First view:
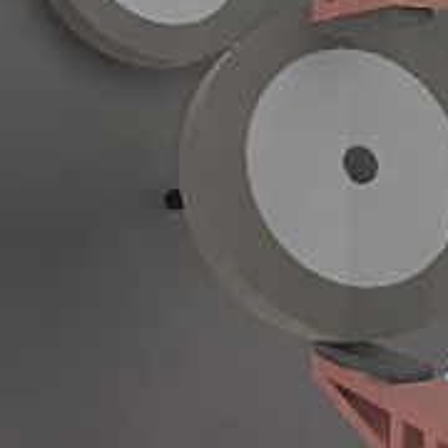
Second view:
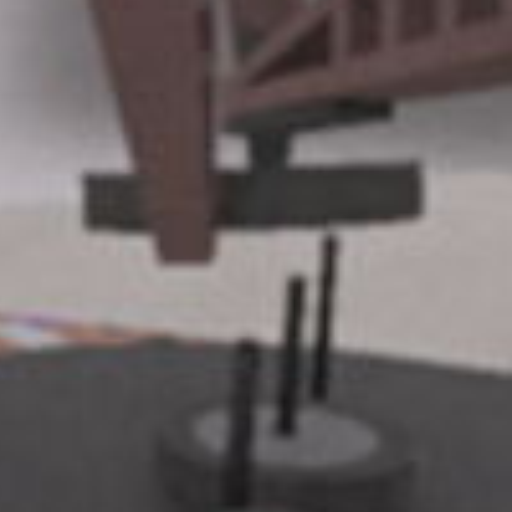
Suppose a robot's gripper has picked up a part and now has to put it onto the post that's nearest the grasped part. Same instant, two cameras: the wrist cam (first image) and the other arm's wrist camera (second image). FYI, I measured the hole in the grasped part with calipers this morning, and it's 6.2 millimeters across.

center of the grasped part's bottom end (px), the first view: (334, 177)
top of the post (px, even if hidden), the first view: (273, 175)
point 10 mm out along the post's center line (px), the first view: (303, 168)
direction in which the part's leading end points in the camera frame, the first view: [-0.42, 0.25, 0.87]
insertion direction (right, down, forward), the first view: [-0.54, 0.16, 0.83]
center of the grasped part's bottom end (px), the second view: (253, 224)
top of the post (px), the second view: (247, 337)
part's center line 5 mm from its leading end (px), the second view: (251, 192)
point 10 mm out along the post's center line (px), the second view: (252, 276)
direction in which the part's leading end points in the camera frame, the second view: [0.04, 1.00, 0.06]
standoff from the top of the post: 18.8 mm
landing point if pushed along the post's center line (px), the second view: (244, 340)
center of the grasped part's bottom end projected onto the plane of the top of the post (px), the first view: (274, 190)
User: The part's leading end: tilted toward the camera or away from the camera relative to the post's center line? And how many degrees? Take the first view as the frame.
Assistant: away, 6°
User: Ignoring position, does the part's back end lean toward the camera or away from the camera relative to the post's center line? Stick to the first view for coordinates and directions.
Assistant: toward
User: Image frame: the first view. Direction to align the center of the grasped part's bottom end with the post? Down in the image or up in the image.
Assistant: up
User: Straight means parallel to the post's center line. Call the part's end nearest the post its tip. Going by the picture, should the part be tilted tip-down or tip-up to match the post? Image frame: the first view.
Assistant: tip-up
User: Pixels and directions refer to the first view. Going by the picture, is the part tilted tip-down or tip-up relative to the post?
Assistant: tip-down
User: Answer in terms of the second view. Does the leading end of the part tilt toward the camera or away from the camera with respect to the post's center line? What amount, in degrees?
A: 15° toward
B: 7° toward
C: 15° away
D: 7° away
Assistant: B
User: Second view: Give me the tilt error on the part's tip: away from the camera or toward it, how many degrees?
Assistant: Toward the camera, 7°
